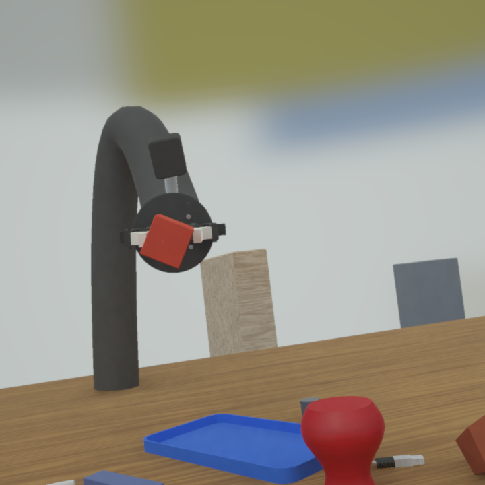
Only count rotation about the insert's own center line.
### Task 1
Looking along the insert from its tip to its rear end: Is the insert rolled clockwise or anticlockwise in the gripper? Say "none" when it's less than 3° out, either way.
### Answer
Clockwise
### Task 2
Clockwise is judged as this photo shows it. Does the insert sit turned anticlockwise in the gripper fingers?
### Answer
No
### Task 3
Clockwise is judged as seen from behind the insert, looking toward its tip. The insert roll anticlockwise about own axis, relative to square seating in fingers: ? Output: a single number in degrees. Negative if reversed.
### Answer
26
